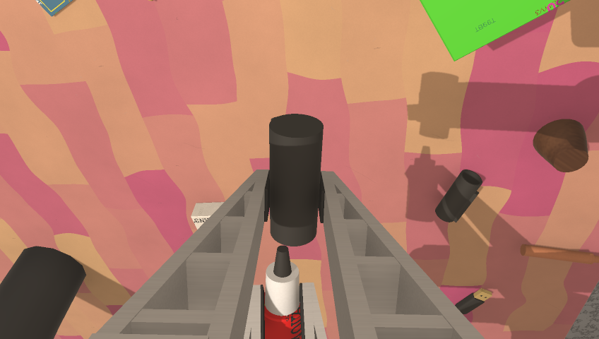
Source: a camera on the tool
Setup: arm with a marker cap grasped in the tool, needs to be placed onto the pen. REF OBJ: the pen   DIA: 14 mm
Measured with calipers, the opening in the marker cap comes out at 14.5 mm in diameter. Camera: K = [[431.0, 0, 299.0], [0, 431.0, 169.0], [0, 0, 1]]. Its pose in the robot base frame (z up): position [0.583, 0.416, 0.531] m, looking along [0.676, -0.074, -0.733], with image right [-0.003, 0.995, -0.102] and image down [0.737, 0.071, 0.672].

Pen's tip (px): (282, 248)
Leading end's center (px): (293, 231)
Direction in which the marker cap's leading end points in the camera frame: [-0.03, 0.85, 0.53]
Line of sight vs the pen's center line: 51.0 deg
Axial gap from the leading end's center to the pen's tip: 8.5 mm
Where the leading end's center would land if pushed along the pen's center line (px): (293, 249)
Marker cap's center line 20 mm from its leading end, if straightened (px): (294, 183)
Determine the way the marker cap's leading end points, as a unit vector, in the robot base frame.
[0.98, -0.01, 0.19]
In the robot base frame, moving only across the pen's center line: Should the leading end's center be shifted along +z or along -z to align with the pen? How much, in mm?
0.1 mm -z
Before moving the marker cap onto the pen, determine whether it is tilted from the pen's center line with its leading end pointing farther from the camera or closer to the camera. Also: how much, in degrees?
3.5 deg farther
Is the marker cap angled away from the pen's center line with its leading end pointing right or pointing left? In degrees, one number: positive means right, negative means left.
-0.2
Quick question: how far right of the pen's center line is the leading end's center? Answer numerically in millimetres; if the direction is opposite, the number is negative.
3.8
